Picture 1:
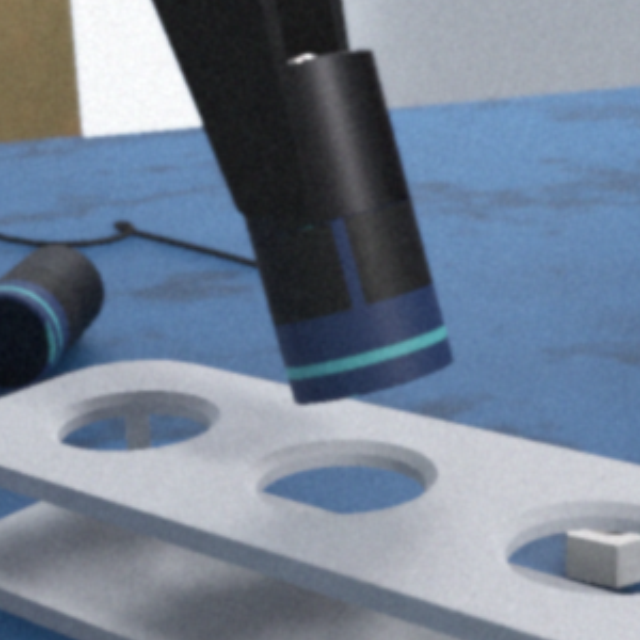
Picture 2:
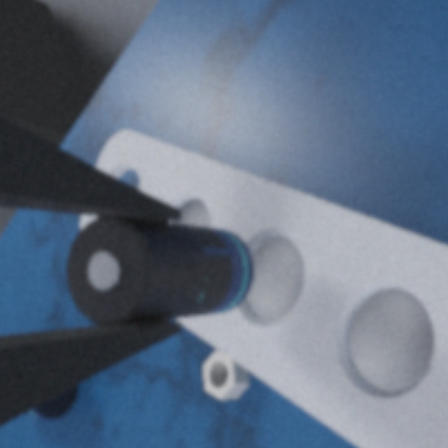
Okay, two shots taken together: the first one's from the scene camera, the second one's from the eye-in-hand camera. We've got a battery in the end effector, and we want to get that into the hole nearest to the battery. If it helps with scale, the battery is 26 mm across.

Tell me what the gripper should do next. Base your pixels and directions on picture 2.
Swing the battery's back end 5° up in the image and 17° farther from the camera, pivoting on its leading end. Shift the battery 0.9 mm up in the image and 5.9 mm closer to the camera. Then guide it straight in.
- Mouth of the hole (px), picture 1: [340, 474]
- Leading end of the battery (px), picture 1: [374, 382]
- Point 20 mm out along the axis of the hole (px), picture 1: [336, 356]
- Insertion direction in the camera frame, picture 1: [0.04, 0.95, 0.31]
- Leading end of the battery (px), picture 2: [217, 271]
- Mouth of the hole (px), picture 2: [267, 277]
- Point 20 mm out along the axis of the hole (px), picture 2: [221, 268]
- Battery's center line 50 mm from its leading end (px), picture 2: [106, 271]
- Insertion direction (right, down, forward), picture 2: [0.68, 0.13, 0.72]
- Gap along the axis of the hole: 16.1 mm
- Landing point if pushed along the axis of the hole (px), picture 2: [253, 277]
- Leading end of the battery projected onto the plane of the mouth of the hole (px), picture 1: [376, 477]
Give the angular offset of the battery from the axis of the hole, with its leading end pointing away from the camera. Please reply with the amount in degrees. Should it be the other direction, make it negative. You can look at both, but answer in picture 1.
-12
